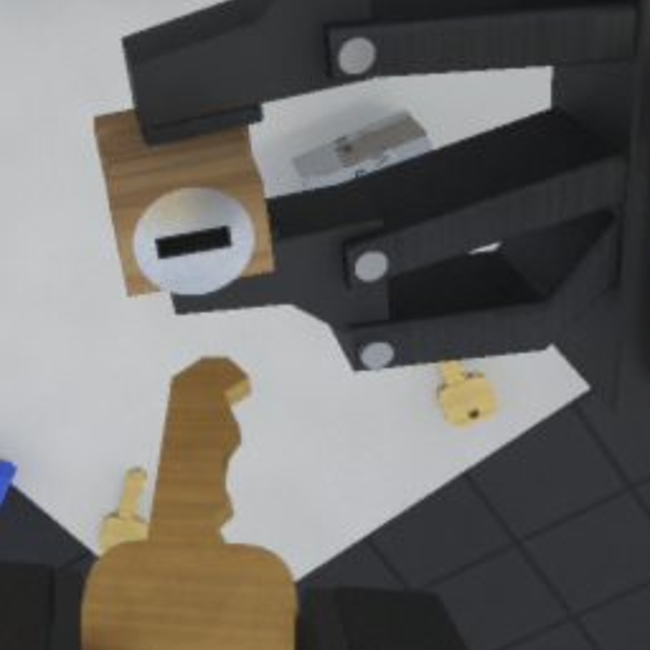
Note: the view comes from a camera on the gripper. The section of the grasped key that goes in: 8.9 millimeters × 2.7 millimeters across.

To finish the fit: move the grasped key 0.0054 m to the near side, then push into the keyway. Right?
No. Tilt the grasped key's tail end 13 degrees right and 11 degrees to the near side, pivoting on its tip. Then make that move, and slide it straight in.
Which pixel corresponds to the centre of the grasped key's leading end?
(216, 365)
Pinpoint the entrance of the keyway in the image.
(193, 242)
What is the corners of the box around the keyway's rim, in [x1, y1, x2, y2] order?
[154, 224, 232, 259]
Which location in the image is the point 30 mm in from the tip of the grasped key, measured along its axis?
(189, 612)
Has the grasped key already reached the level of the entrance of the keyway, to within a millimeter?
no
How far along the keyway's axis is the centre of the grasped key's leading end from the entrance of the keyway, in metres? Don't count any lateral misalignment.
0.0195 m
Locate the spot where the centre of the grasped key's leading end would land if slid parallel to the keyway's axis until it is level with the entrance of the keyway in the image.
(199, 279)
